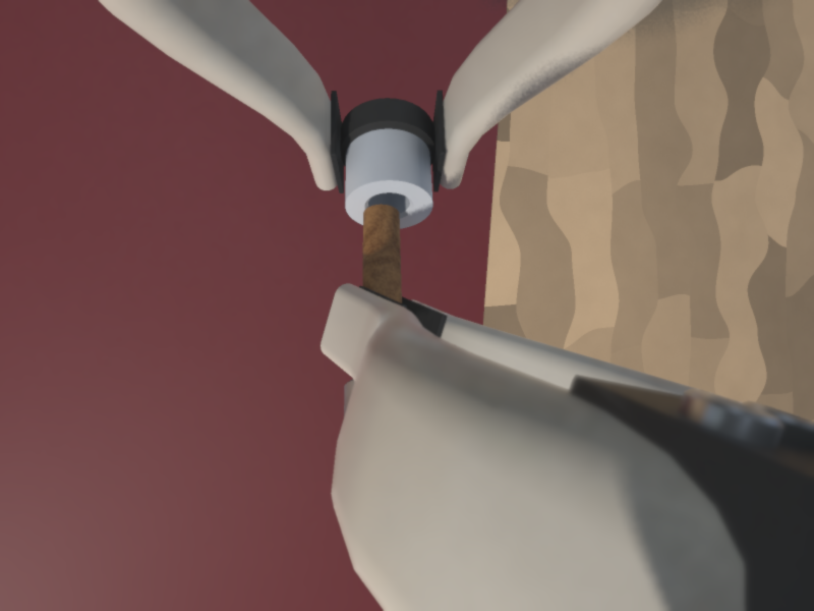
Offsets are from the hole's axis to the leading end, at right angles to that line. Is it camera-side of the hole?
No.
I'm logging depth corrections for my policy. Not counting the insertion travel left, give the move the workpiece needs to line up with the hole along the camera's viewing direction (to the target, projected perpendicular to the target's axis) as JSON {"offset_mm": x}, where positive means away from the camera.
{"offset_mm": -3.2}
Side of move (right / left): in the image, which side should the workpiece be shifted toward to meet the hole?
Right
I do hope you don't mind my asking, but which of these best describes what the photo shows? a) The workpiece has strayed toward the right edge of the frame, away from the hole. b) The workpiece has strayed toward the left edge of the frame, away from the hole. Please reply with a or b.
b
